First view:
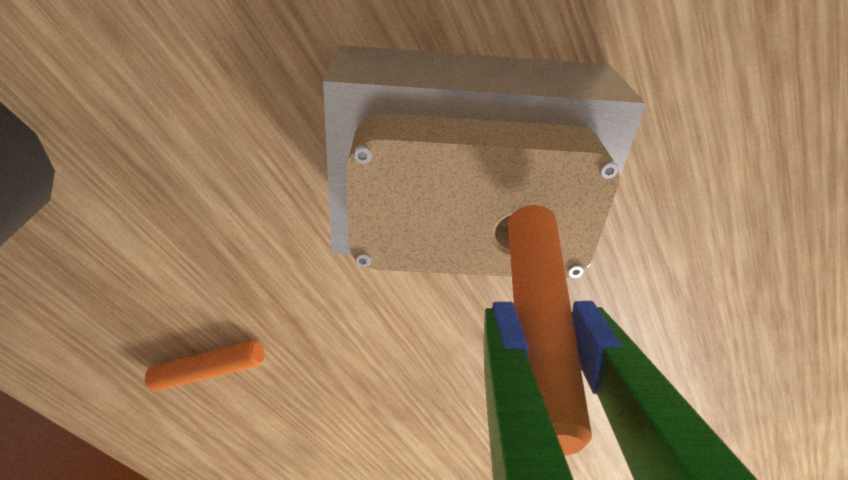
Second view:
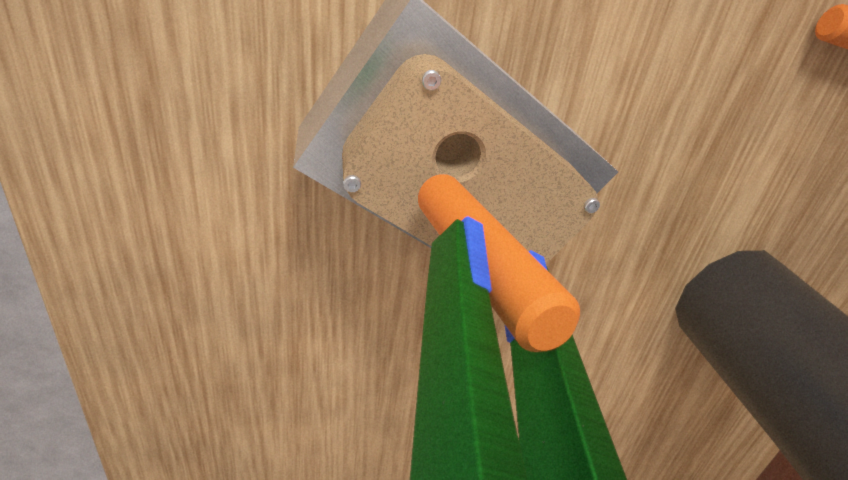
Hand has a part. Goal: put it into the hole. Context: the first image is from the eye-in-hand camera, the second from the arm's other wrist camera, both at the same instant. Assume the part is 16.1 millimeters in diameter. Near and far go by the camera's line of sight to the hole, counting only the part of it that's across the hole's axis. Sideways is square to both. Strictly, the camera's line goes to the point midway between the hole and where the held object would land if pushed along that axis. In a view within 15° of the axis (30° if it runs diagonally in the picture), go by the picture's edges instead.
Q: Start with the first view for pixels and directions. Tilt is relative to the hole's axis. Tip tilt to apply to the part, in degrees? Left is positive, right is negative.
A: +7°
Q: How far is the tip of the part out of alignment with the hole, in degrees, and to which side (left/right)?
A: 7 degrees, right
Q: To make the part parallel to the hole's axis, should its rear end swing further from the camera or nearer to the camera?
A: Nearer
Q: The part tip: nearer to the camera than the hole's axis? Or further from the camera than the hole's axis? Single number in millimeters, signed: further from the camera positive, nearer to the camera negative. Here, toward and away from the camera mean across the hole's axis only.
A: -11.4
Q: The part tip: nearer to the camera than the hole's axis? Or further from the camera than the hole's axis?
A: Nearer
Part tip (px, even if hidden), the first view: [531, 218]
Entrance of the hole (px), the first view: [517, 234]
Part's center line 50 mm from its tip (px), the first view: [546, 343]
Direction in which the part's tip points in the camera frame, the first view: [0.07, -0.71, 0.70]
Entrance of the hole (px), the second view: [459, 157]
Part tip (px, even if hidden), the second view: [438, 194]
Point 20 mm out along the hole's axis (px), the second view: [472, 183]
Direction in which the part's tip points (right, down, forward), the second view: [-0.30, -0.46, 0.84]
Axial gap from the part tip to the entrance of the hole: 8.4 mm
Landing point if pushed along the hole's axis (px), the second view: [434, 183]
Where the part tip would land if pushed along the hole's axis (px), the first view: [527, 205]
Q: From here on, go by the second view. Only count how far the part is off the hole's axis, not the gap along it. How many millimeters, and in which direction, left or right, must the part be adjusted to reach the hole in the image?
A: 12.0 mm, right
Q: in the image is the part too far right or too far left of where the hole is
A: too far left
